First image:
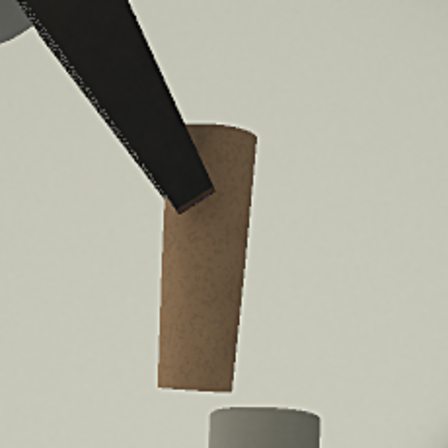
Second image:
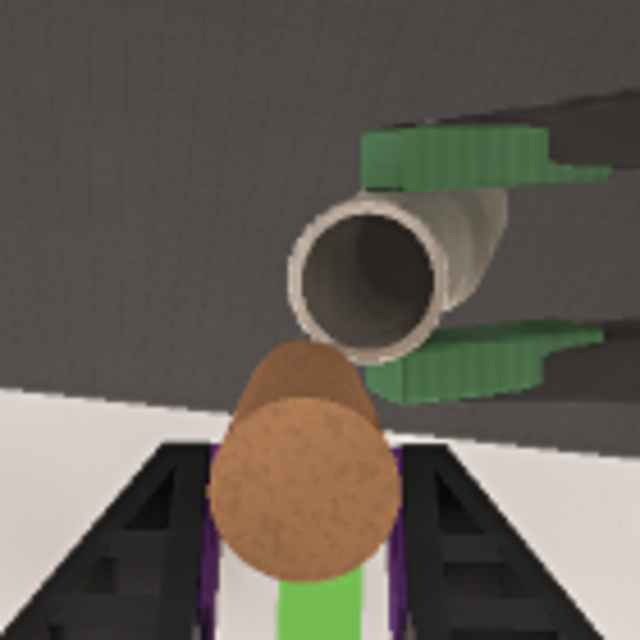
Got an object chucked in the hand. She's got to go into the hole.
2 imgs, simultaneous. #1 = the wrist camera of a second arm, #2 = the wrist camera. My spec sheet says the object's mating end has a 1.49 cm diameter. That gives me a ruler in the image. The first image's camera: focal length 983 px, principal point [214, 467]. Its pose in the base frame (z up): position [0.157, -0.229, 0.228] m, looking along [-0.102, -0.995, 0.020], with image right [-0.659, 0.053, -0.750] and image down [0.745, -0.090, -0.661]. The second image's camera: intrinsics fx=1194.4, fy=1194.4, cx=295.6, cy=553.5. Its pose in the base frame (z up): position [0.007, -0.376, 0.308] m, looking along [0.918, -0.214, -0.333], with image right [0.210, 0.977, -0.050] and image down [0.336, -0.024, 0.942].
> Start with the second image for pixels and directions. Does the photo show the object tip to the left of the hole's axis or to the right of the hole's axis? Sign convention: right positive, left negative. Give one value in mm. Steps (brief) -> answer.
Tip at [305, 397], hole at [367, 282]
Gap along the axis ≈ 5.0 mm
Pushed straight in, it lands at [313, 388]
Its miss has a component of 52.5 px left
Scale that way ≈ 8.23 px/mm
Offset = 52.5 / 8.23 = 6.4 mm
Final answer: -6.4
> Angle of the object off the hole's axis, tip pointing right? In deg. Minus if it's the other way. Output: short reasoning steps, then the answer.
Tip at [305, 397]
30 mm back along its center line: [304, 452]
If it were straight, that would be at [246, 461]
The difference has a component of 57.4 px right
At about 10.32 px/mm, that's 57.4 / 10.32 = 5.6 mm
Its back end leans asin(5.6 / 30) = 11° that way, so its tip points left
Final answer: -11
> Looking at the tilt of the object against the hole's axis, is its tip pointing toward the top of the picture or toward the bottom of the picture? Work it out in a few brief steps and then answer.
Tip at [305, 397]
30 mm back along its center line: [304, 452]
If it were straight, that would be at [246, 461]
The difference has a component of 10.2 px toward the top of the picture
At about 10.23 px/mm, that's 10.2 / 10.23 = 1.0 mm
Its back end leans asin(1.0 / 30) = 2° that way, so its tip points toward the bottom of the picture
Final answer: down
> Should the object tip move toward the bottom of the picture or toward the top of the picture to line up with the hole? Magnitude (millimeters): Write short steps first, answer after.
Tip at [305, 397], hole at [367, 282]
Gap along the axis ≈ 5.0 mm
Pushed straight in, it lands at [313, 388]
Its miss has a component of 107.6 px toward the bottom of the picture
Scale that way ≈ 8.36 px/mm
Offset = 107.6 / 8.36 = 12.9 mm
Final answer: up, 12.9 mm
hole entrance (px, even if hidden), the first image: [265, 415]
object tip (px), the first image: [194, 390]
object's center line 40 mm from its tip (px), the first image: [210, 163]
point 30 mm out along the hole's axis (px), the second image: [322, 319]
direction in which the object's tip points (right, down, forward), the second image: [0.01, -0.30, 0.95]
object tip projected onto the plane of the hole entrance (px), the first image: [193, 417]
